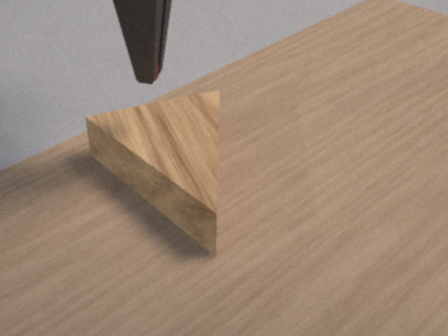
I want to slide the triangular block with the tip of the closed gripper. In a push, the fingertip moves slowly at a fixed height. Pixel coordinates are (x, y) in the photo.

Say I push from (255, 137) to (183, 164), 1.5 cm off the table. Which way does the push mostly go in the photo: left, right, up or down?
left

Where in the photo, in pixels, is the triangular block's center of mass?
(172, 153)

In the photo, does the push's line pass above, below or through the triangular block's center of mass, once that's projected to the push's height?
Below it

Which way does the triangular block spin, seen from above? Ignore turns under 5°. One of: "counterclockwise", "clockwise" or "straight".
clockwise
